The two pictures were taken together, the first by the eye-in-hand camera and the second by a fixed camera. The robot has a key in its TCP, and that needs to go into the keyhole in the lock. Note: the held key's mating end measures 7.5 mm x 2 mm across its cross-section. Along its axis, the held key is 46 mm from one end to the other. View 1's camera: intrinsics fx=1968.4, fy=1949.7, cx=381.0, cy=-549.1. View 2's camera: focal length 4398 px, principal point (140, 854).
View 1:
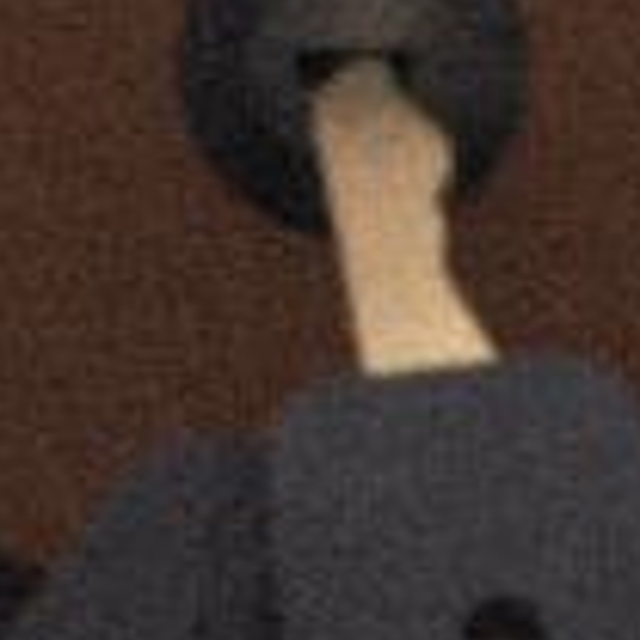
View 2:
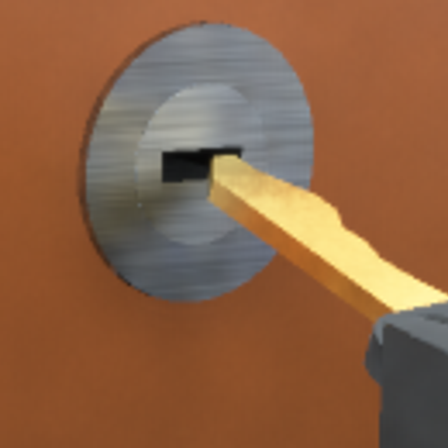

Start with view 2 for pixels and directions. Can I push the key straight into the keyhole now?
Not yet. Tilt the key's tail end 15° toward the top of the picture and 14° to the near side, pivoting on its tip. Shift the key 0.8 mm to the near side. Then slide it straight in.
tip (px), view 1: (365, 75)
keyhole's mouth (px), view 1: (353, 67)
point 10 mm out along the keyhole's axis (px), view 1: (351, 123)
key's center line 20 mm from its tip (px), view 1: (419, 303)
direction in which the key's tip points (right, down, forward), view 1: [-0.16, -0.34, 0.93]
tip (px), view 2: (220, 166)
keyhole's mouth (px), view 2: (201, 164)
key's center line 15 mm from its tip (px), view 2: (340, 253)
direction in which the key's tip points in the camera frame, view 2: [-0.64, -0.55, 0.53]
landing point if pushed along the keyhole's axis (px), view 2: (210, 163)
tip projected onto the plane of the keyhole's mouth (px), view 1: (366, 67)
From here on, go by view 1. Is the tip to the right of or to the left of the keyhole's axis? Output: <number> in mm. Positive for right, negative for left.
+0.8
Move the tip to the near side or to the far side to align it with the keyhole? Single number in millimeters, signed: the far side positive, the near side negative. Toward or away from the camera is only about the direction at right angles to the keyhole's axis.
+0.1
